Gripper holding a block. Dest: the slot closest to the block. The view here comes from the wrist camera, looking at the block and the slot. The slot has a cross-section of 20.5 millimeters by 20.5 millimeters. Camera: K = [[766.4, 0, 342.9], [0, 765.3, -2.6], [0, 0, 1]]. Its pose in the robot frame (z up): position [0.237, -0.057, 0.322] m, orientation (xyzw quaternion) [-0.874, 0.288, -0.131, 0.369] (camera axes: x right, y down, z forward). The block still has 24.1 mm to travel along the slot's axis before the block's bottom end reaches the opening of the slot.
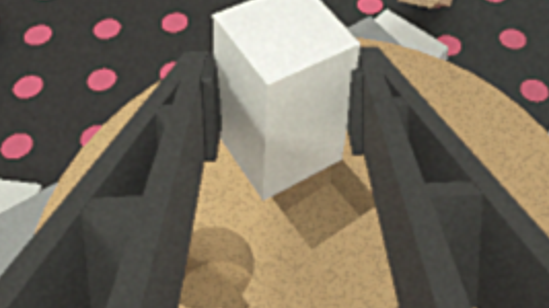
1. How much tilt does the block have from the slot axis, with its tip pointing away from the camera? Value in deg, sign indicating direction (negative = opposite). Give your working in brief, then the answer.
If it were straight, the block would be seen about 35° from end-on
It's seen about 36° from end-on
Its upper end leans 36 - 35 = 1° away from the camera, so its tip points toward the camera
Answer: -1
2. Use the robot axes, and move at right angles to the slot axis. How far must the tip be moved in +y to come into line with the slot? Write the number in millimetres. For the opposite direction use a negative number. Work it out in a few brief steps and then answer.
Move right ≈ 9.4 mm, along [0.84, -0.54, 0.00]
Move away from the camera ≈ 2.7 mm, along [0.54, 0.84, 0.00]
y: 9.4 × -0.54 + 2.7 × 0.84 = -2.8 mm
Answer: -2.8
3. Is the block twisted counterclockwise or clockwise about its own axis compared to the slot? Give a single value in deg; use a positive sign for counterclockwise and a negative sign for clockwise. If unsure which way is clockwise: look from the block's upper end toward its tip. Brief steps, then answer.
Across its tip, its midline runs from (241, 166) to (314, 130)
Matched to the slot, that would run from (242, 167) to (313, 129)
So it's rolled about 2° clockwise
Answer: -2
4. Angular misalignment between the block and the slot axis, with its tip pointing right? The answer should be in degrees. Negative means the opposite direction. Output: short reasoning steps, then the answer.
Tip at (278, 148)
30 mm back along its center line: (284, 54)
If it were straight, that would be at (272, 55)
The difference has a component of 12.5 px right
At about 5.27 px/mm, that's 12.5 / 5.27 = 2.4 mm
Its upper end leans asin(2.4 / 30) = 5° that way, so its tip points left
Answer: -5
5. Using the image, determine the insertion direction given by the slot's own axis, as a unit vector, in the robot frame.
[0.00, 0.00, -1.00]
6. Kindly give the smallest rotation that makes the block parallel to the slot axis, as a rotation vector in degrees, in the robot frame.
[-2, -4, 0]
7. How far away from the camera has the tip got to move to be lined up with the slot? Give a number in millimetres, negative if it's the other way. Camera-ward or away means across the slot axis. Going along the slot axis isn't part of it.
2.7
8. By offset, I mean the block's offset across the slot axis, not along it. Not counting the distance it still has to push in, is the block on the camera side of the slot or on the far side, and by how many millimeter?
On the camera side, 2.7 mm.
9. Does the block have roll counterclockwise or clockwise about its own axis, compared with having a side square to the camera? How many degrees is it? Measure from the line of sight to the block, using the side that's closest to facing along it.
34 degrees counterclockwise
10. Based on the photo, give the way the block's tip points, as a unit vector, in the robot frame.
[-0.07, 0.03, -1.00]
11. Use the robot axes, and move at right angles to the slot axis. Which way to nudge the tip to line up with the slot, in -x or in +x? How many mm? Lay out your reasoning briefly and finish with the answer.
Move right ≈ 9.4 mm, along [0.84, -0.54, 0.00]
Move away from the camera ≈ 2.7 mm, along [0.54, 0.84, 0.00]
x: 9.4 × 0.84 + 2.7 × 0.54 = 9.4 mm
Answer: 9.4 mm +x
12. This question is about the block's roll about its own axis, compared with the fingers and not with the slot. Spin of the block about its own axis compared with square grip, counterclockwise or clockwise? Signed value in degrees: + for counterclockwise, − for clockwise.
31
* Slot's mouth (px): (321, 195)
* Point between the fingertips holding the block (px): (283, 87)
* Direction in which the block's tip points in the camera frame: [-0.09, 0.73, 0.68]
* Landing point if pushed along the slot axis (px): (283, 206)
